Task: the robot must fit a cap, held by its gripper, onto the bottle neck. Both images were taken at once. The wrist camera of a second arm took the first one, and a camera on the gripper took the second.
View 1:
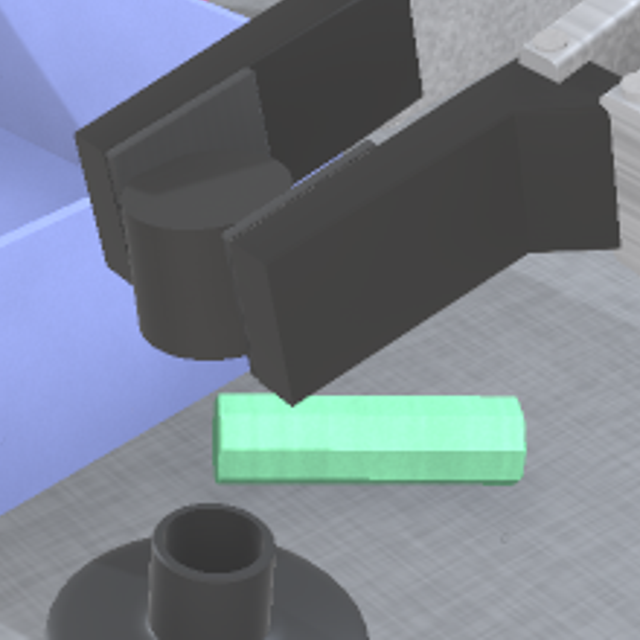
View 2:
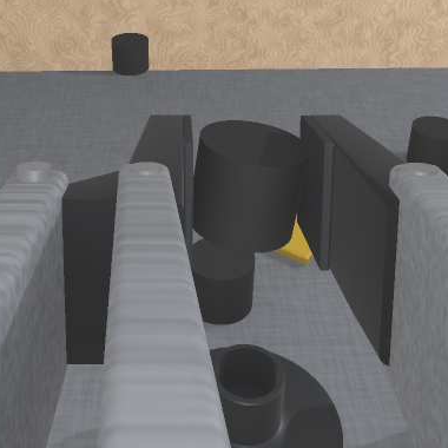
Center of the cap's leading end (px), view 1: (222, 316)
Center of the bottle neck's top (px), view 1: (213, 540)
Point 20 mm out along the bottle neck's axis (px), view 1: (221, 419)
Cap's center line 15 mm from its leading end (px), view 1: (209, 214)
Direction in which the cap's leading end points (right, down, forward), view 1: [0.12, 0.93, 0.34]
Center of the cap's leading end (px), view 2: (239, 223)
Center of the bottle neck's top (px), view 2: (247, 372)
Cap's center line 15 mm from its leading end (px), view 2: (251, 159)
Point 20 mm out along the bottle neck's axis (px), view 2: (251, 305)
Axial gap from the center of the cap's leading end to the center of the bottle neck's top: 39 mm
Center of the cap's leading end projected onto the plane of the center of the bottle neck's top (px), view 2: (232, 359)
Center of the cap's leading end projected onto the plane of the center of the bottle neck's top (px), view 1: (207, 561)
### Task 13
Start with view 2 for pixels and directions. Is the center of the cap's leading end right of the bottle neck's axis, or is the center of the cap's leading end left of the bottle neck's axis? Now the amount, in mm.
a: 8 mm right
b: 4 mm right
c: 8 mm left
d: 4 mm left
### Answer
d
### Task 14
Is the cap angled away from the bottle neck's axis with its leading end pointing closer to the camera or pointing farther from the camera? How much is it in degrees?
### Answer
Closer, 7 degrees
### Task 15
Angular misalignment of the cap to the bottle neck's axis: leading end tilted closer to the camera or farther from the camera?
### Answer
Closer
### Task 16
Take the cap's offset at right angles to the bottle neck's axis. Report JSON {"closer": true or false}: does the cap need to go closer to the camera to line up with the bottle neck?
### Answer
{"closer": true}
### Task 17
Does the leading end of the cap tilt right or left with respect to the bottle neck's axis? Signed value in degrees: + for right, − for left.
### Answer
-7
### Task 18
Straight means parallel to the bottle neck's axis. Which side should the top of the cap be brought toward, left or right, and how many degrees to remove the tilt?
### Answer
Left, 7°
